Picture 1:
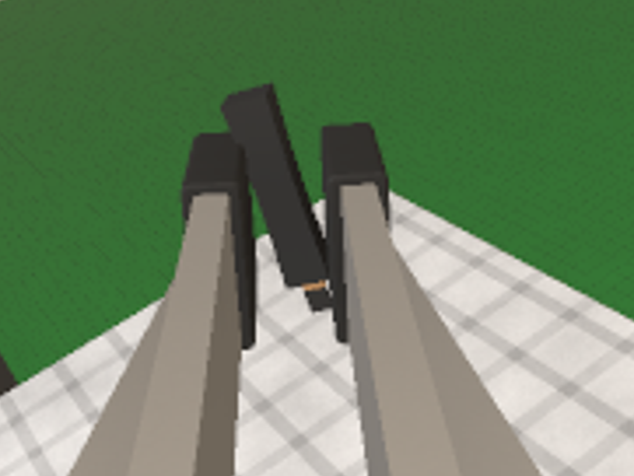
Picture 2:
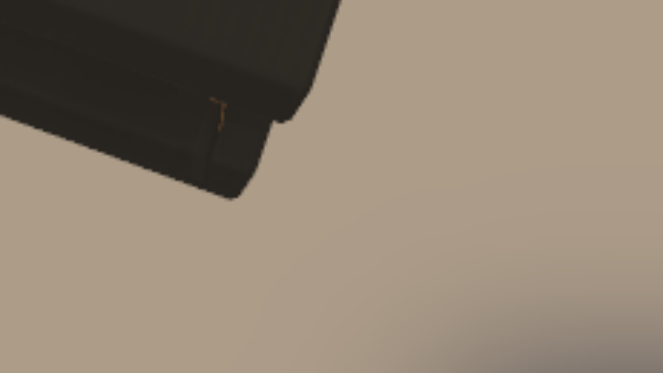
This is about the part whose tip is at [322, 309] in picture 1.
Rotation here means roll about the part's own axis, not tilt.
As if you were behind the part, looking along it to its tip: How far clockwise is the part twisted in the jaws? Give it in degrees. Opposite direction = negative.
10
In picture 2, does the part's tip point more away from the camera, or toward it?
toward
